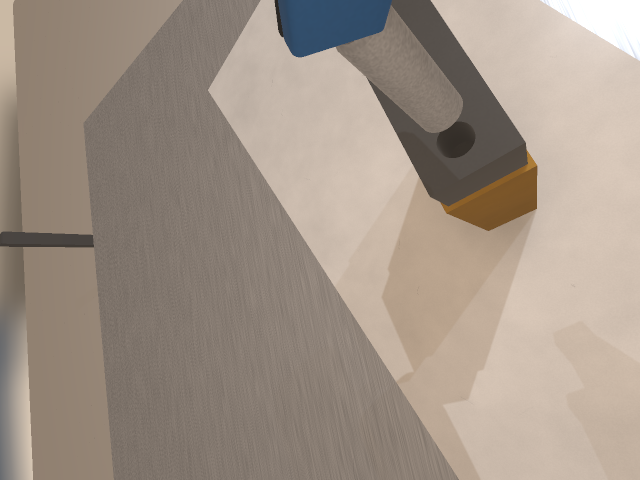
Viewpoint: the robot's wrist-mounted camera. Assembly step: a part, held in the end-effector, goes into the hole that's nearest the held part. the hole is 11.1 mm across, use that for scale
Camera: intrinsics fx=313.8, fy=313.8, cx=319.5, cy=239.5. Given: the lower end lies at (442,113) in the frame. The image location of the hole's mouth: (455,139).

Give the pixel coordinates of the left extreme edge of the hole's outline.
(436,143)

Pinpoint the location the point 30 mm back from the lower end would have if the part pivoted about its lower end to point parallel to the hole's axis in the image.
(399,51)

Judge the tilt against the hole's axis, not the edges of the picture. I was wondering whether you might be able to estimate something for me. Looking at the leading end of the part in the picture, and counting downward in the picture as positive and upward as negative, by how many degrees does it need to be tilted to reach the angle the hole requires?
-8°

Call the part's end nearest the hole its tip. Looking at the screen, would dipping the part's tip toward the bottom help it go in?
No

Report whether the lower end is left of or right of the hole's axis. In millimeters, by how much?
right, 1 mm

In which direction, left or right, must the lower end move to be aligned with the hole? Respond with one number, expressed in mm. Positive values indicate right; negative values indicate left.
-1

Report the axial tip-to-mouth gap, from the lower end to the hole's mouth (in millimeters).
20 mm

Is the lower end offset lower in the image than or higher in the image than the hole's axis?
higher

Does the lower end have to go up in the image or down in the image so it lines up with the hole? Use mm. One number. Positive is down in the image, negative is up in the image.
1

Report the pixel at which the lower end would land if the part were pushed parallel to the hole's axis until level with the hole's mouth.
(458,137)

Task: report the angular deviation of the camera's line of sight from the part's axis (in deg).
38°

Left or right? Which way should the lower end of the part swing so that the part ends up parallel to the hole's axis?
left

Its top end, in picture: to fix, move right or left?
right

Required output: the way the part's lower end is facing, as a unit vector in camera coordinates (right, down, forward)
[0.69, 0.17, 0.70]
